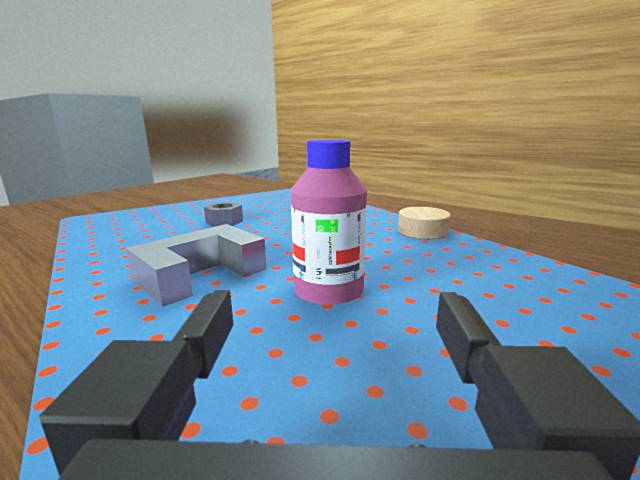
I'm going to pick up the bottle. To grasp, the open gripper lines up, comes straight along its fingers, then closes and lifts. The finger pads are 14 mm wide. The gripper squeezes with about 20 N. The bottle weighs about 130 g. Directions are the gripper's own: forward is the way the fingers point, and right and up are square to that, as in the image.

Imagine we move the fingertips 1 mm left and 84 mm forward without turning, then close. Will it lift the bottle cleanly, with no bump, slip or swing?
No
